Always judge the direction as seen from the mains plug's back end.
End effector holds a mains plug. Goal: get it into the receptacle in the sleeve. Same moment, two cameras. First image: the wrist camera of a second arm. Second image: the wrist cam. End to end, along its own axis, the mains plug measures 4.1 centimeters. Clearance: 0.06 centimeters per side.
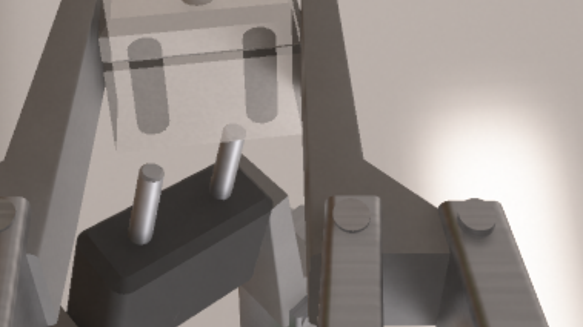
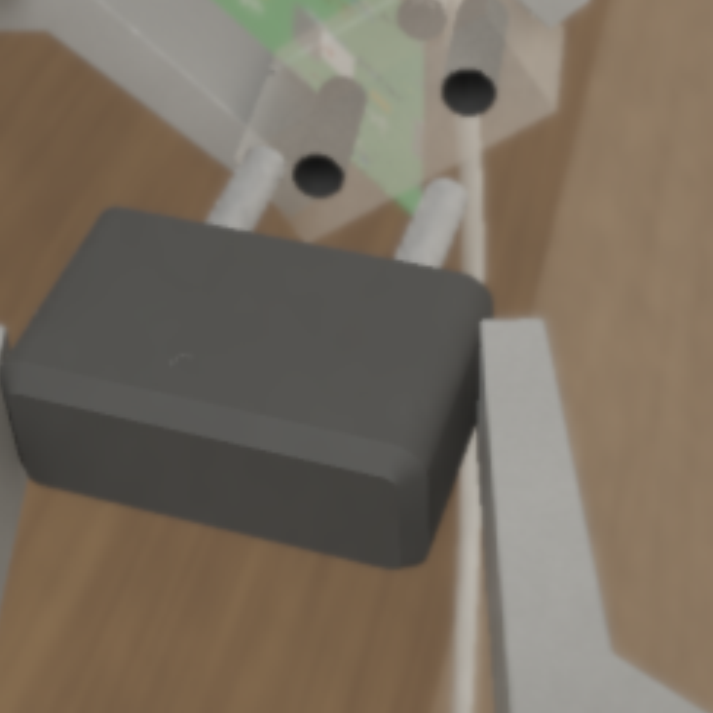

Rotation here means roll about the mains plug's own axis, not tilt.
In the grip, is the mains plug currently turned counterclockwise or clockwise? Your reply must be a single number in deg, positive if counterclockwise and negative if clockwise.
1.1
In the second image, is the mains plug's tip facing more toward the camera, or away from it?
Away
